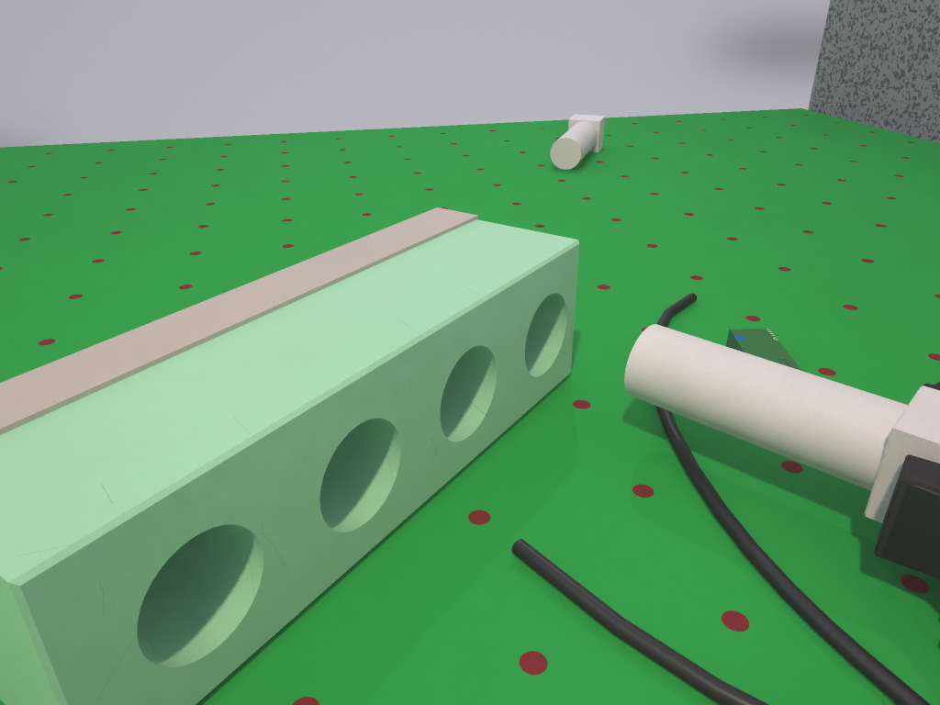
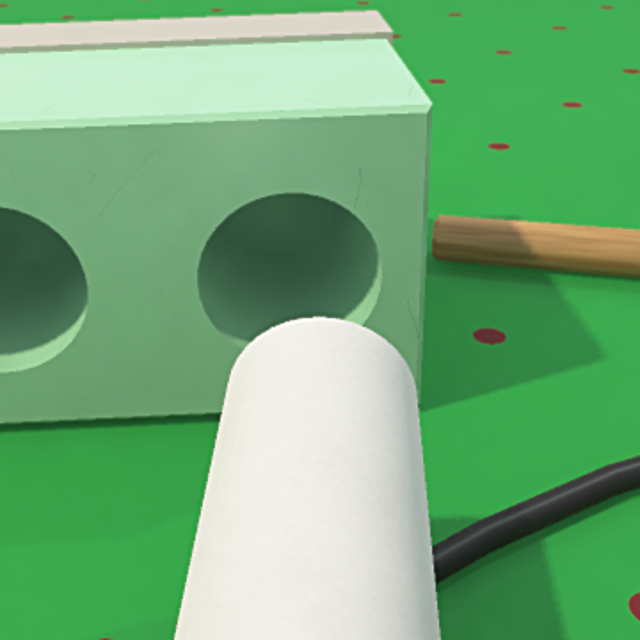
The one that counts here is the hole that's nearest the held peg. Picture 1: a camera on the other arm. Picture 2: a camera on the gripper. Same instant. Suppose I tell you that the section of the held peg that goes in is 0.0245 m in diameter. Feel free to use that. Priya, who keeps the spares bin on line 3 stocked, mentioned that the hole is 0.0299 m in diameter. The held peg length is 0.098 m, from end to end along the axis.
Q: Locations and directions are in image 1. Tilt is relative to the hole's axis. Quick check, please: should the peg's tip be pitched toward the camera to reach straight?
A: Yes
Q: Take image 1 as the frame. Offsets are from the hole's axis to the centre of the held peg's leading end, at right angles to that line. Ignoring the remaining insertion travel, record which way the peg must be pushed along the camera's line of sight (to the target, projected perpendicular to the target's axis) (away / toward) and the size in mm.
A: Toward, 1 mm
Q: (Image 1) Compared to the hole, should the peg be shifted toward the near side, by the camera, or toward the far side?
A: Toward the near side, 1 mm.
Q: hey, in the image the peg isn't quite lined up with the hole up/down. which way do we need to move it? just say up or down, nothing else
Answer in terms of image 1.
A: down
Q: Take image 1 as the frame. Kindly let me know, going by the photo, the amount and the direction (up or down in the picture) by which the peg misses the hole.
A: Up, 1 mm
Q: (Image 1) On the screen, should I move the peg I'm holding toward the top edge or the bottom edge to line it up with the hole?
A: bottom
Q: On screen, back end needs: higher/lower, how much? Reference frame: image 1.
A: Higher, 4°
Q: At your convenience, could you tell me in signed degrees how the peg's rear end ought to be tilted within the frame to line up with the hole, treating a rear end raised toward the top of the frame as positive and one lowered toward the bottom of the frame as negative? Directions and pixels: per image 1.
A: +4°
